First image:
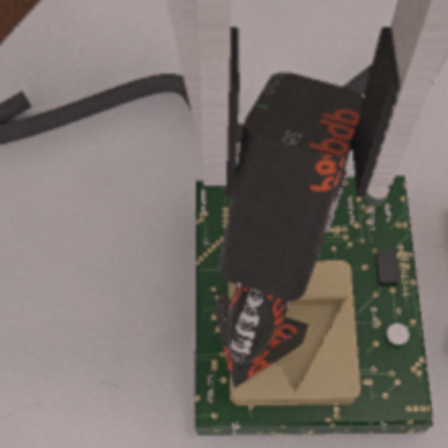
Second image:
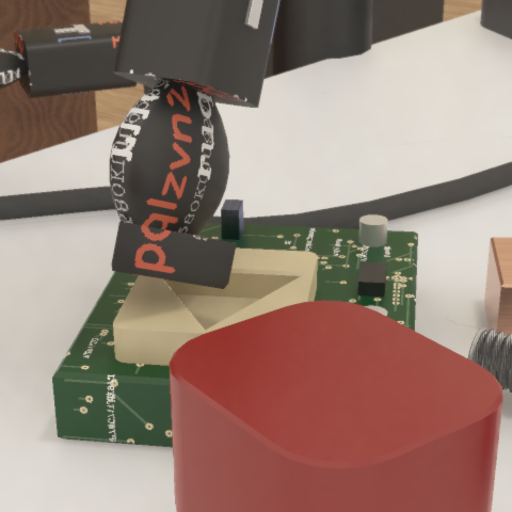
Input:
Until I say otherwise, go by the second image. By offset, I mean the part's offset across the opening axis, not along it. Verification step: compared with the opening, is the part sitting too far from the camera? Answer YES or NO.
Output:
NO

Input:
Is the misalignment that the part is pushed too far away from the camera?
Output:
No

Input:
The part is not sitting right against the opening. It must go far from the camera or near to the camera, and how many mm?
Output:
Far from the camera, by 5.5 mm.

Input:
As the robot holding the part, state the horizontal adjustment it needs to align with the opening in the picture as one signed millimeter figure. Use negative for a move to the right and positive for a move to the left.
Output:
-13.9 mm

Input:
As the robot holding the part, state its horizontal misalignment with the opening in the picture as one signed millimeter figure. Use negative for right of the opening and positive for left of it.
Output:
+13.9 mm

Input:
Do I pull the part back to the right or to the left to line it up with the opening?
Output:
right

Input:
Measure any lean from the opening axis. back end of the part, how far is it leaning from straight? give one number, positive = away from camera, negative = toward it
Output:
+22°

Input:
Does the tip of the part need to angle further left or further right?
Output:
Further right

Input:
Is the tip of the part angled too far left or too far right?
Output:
Too far left

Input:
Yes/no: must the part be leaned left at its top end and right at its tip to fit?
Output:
yes
